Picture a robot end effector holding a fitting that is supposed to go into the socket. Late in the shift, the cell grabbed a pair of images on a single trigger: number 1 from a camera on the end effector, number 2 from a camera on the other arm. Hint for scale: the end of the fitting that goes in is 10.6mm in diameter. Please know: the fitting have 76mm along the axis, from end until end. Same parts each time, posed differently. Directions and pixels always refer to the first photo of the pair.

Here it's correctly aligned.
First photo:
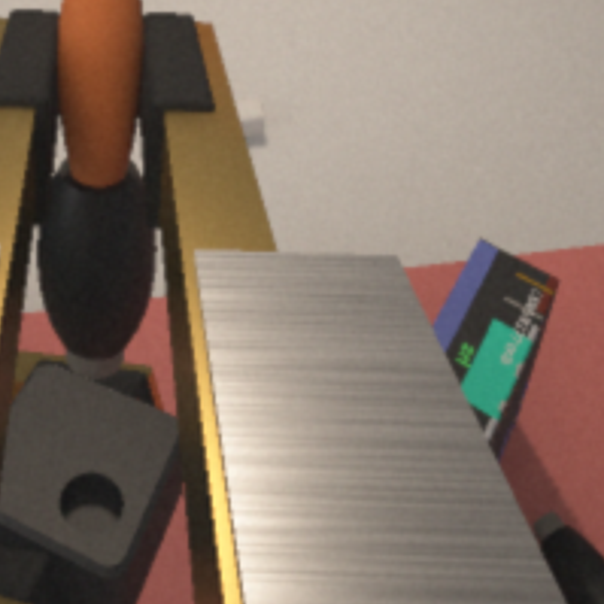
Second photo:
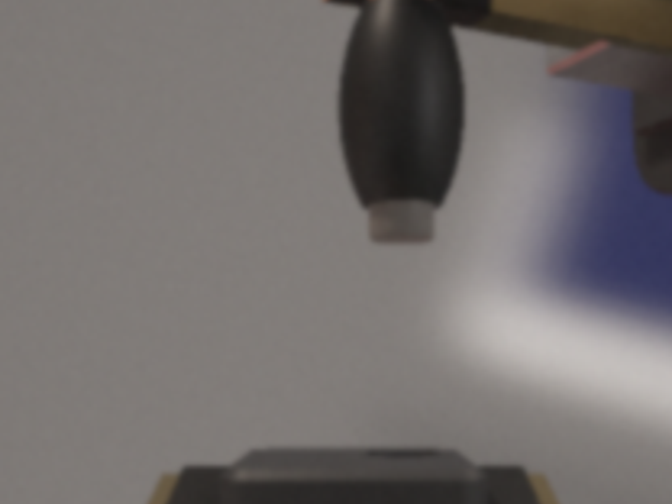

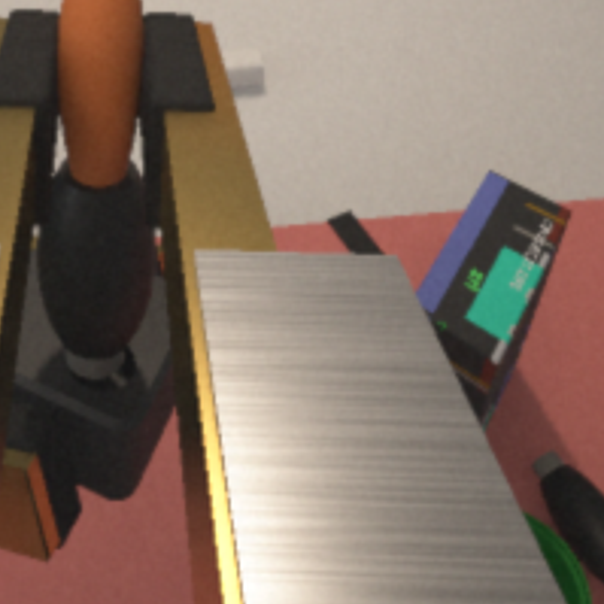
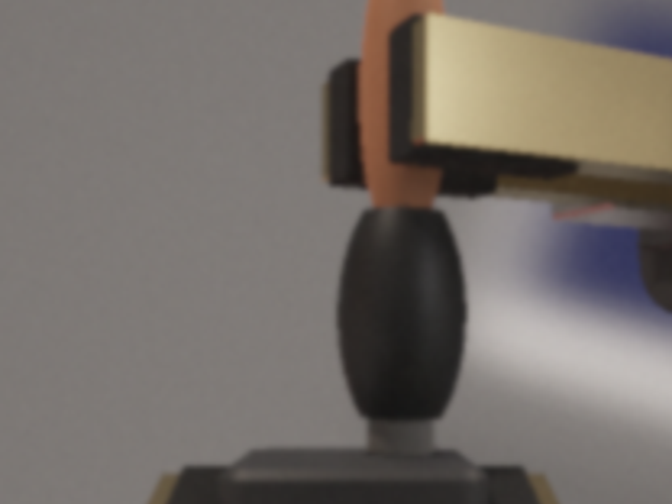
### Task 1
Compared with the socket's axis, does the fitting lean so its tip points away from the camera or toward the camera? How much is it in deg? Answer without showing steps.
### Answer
0°

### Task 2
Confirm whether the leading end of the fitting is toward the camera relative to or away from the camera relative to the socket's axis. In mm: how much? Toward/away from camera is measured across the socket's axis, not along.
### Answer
Away, 0.9 mm

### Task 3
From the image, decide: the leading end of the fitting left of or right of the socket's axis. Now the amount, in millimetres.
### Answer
Left, 1.3 mm

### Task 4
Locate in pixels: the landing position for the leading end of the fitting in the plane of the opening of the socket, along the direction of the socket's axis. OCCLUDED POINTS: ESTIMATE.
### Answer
(94,356)
